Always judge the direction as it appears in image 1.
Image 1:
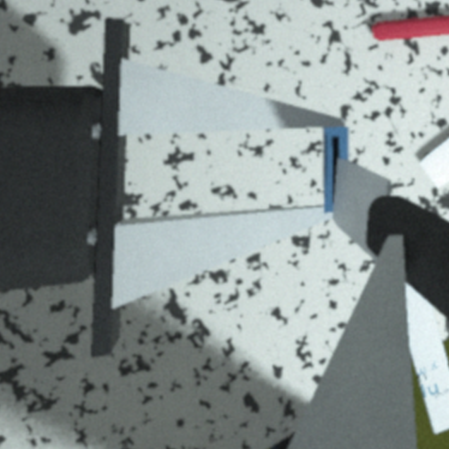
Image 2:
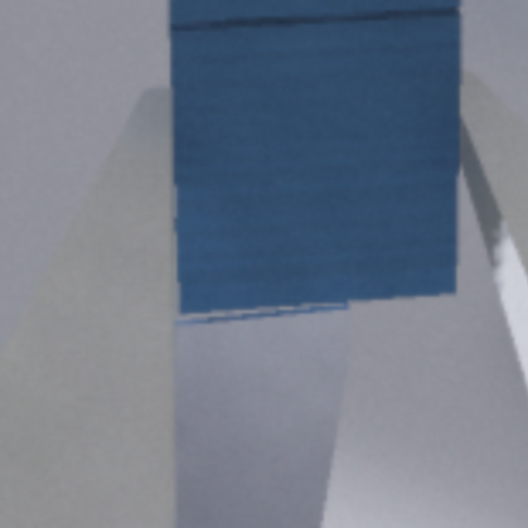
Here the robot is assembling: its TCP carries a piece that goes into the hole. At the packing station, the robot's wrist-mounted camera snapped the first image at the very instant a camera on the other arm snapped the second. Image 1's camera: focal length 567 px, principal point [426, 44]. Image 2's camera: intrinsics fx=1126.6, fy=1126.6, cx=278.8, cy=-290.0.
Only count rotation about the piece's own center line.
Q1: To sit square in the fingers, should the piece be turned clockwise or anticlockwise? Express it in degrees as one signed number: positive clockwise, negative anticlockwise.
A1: -5.9
